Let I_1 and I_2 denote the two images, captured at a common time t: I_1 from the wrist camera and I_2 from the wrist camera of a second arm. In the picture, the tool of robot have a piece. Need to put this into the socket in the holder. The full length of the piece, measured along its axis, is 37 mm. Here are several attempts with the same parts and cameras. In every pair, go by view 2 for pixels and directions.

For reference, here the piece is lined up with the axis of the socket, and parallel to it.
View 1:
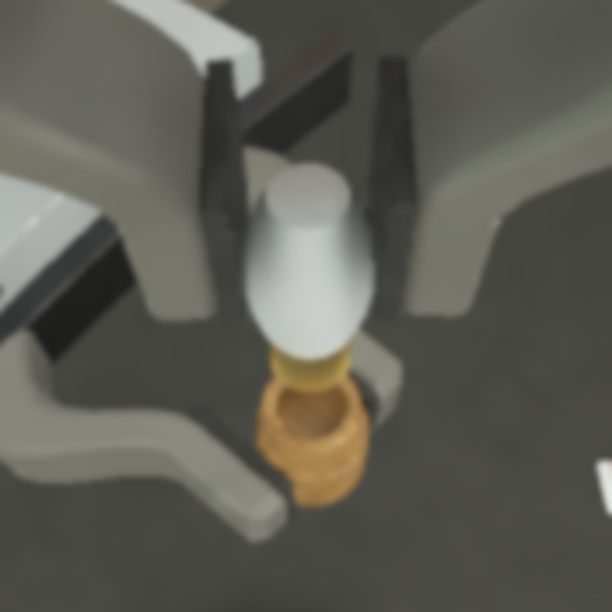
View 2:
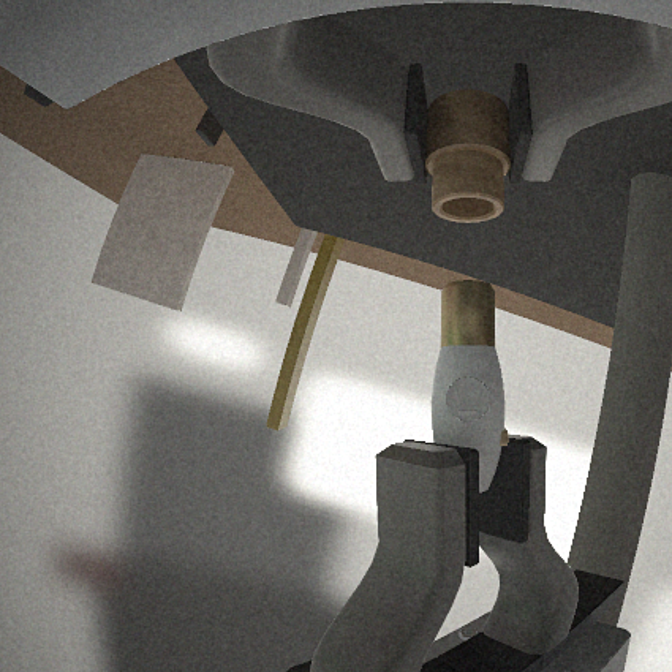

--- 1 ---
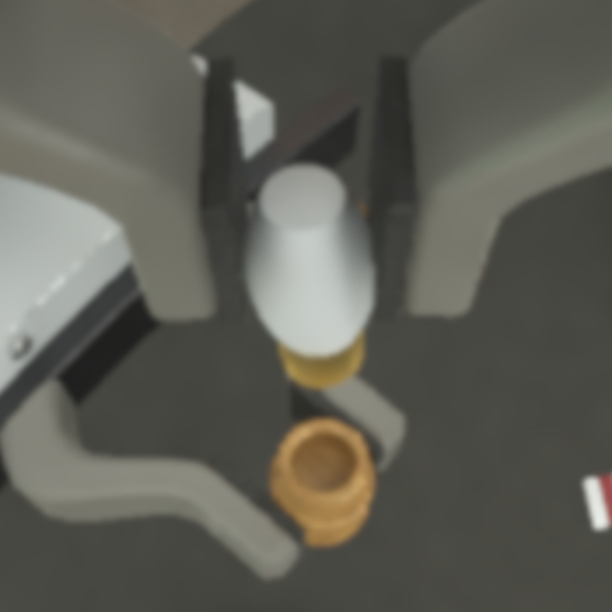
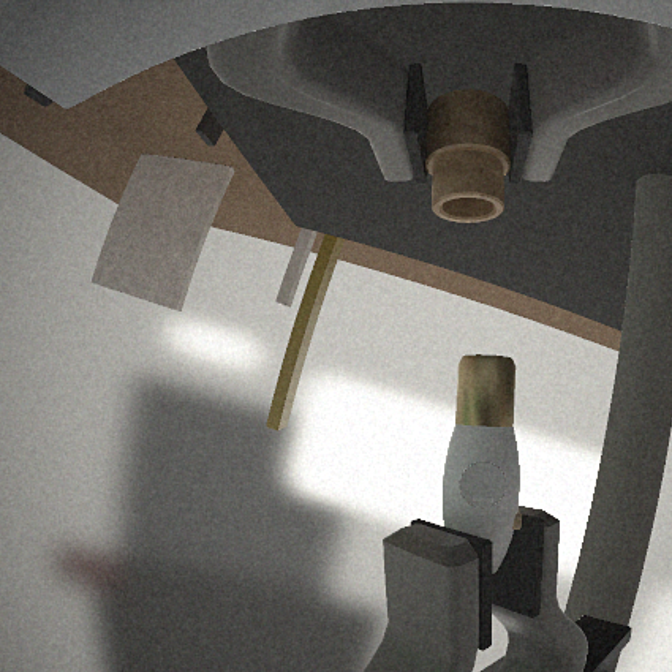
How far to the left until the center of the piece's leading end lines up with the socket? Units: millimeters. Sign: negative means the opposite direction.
+3
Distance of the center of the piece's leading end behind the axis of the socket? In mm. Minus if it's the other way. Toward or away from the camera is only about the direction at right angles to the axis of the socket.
-4
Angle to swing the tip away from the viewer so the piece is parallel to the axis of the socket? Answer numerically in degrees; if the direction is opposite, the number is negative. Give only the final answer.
-2.9
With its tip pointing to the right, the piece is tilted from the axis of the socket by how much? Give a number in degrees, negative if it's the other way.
+2.7

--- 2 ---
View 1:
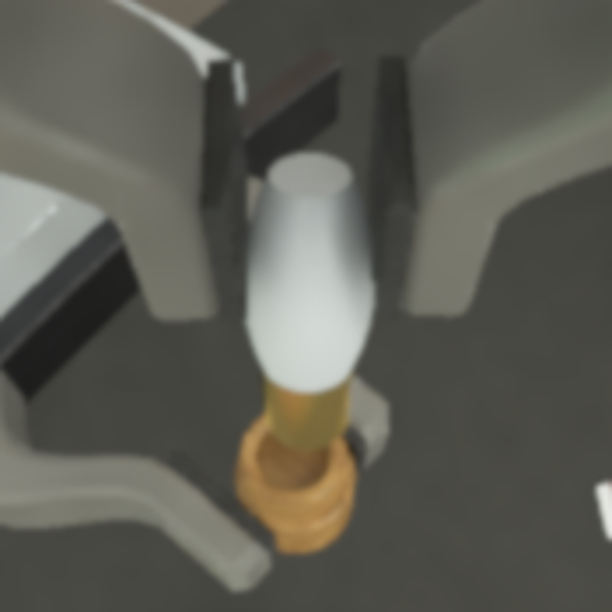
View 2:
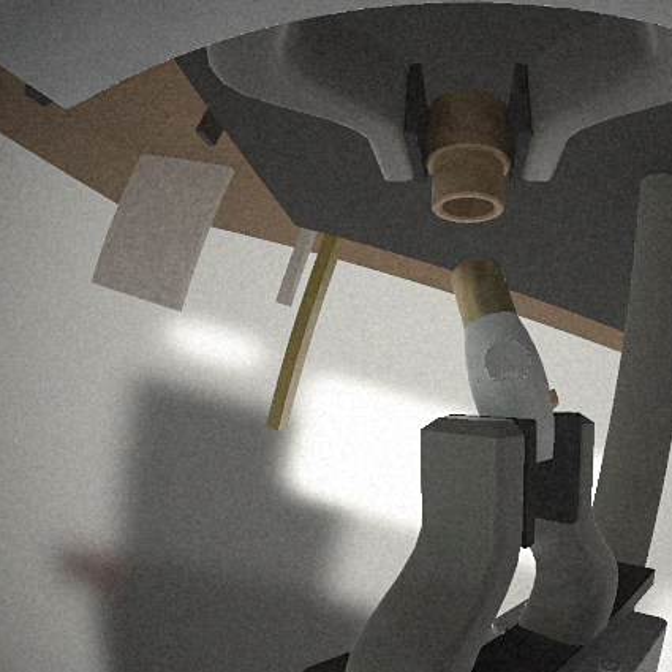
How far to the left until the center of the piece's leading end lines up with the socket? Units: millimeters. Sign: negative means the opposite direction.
+1
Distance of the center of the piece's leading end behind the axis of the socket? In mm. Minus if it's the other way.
+1
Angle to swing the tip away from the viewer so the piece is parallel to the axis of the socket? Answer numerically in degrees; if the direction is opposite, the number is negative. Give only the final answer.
-12.1
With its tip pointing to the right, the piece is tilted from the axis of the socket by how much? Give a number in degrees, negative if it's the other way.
-14.7
